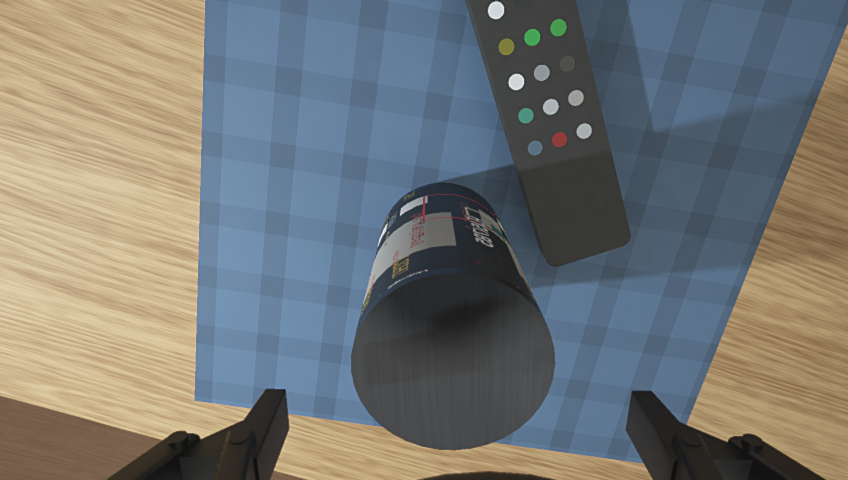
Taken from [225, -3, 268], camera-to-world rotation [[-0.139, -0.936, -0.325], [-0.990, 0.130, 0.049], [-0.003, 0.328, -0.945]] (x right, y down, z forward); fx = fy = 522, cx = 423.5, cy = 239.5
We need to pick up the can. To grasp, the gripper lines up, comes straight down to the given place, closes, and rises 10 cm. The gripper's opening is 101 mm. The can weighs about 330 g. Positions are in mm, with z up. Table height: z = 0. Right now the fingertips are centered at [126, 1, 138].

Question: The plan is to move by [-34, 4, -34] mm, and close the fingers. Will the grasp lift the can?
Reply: No.
